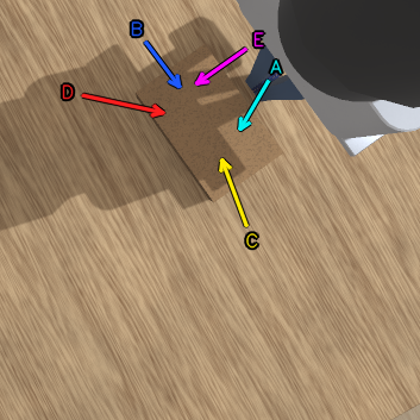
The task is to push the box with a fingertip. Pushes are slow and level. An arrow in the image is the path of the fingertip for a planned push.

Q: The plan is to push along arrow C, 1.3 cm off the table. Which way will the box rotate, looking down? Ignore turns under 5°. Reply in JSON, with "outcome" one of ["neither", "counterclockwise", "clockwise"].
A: {"outcome": "neither"}
